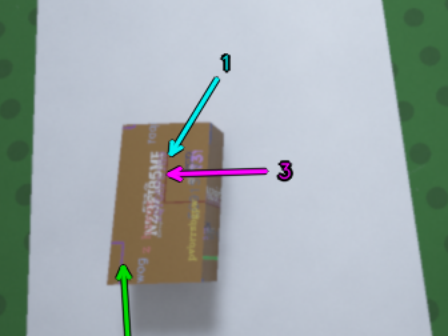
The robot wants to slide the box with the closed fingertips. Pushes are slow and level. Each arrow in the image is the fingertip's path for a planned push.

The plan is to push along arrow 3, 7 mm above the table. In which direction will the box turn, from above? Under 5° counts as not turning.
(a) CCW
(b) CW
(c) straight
a
